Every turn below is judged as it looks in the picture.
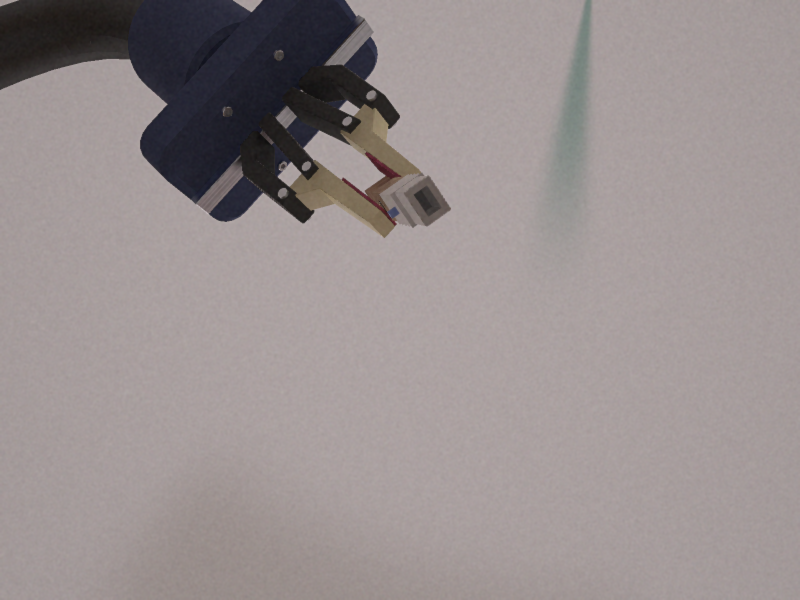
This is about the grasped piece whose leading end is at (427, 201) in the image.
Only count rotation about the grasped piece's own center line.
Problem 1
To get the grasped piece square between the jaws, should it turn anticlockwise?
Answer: Yes
